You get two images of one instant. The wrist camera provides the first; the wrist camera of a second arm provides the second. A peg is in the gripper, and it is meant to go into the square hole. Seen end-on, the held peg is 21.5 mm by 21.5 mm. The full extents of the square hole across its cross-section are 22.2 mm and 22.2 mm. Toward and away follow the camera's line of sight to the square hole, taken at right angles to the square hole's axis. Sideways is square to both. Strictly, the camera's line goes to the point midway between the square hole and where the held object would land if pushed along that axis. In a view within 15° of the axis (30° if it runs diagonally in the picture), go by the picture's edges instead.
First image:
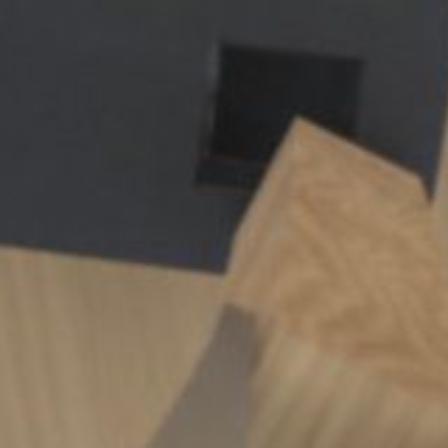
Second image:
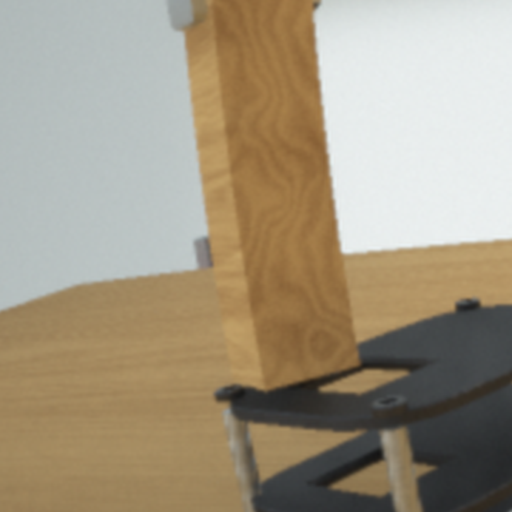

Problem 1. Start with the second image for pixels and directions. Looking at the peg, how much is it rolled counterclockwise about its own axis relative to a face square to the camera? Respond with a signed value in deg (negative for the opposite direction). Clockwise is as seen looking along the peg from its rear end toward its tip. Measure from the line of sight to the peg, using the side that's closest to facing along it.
+19
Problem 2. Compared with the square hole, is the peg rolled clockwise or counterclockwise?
Clockwise
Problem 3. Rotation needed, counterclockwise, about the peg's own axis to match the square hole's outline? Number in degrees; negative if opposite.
+19
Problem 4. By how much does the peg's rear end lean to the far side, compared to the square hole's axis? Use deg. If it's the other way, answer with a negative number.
+2
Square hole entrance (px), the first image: [279, 125]
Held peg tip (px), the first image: [326, 206]
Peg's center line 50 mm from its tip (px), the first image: [330, 322]
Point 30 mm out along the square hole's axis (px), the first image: [280, 167]
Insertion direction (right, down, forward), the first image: [-0.01, -0.20, 0.98]
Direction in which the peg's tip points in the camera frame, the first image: [0.03, -0.22, 0.98]
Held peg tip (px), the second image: [294, 372]
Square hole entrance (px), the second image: [362, 373]
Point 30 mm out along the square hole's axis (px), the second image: [340, 232]
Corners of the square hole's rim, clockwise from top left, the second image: [290, 386], [364, 357], [435, 360], [361, 391]
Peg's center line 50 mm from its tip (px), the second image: [259, 135]
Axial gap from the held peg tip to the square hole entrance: 2.4 mm
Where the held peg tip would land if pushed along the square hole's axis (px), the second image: [296, 383]
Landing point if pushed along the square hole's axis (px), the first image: [326, 202]
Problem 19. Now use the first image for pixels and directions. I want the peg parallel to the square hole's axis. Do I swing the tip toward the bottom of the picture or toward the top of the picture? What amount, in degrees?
Down, 1°
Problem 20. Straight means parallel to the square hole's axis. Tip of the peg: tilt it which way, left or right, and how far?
2° to the left
